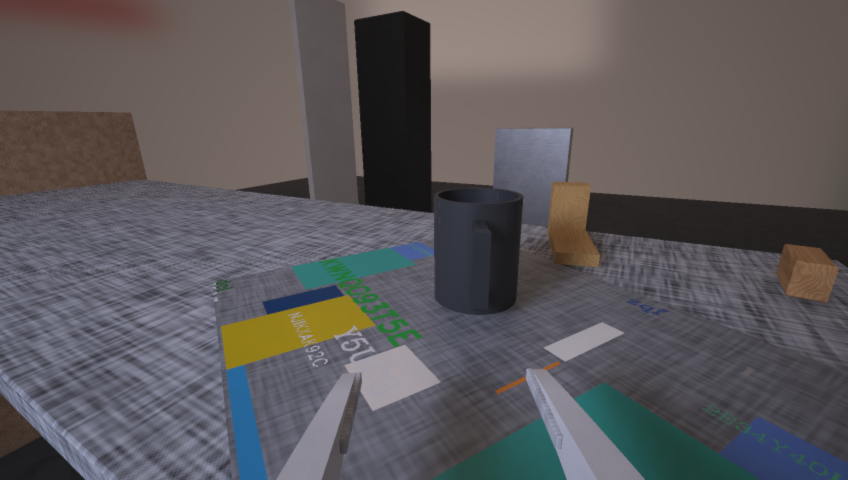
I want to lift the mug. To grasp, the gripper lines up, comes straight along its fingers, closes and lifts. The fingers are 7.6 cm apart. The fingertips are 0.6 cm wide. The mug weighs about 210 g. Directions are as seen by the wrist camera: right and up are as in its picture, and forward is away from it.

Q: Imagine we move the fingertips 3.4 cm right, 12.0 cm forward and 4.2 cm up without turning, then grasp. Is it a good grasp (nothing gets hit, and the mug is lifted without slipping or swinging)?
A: Yes

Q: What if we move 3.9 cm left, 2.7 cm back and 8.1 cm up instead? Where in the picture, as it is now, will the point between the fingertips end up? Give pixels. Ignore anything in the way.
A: (348, 191)

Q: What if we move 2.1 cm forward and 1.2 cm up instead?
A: (441, 336)
